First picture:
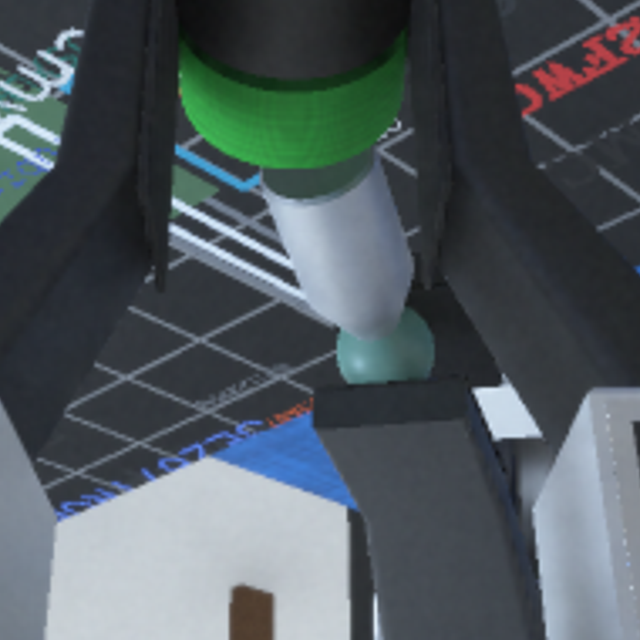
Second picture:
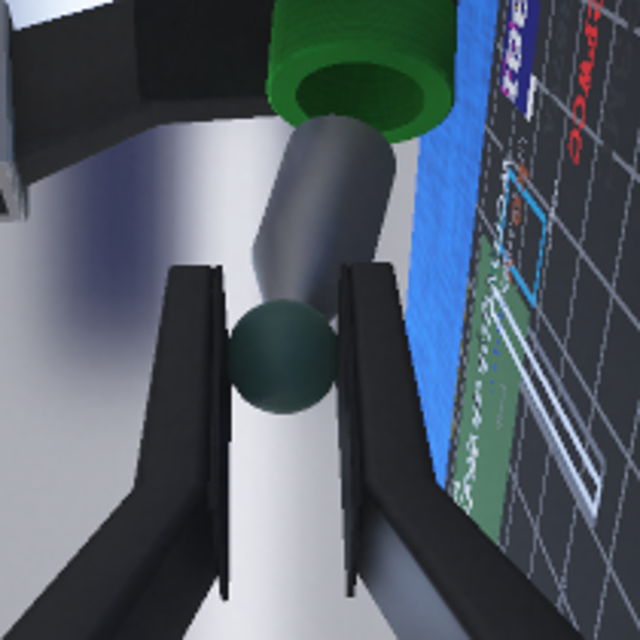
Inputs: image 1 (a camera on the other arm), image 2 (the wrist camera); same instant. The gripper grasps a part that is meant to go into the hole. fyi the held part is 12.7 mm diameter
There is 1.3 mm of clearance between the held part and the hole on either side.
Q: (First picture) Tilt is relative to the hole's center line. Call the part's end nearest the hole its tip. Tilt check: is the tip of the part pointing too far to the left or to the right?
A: left

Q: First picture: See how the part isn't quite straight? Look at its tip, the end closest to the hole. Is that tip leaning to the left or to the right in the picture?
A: Left

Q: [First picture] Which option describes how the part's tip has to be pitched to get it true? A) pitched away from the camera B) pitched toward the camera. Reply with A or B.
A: B

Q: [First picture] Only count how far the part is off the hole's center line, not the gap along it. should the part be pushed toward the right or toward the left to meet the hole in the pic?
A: toward the left

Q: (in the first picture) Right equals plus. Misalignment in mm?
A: 2.7 mm

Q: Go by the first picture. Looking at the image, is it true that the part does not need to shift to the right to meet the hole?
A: Yes

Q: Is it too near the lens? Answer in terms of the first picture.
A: Yes
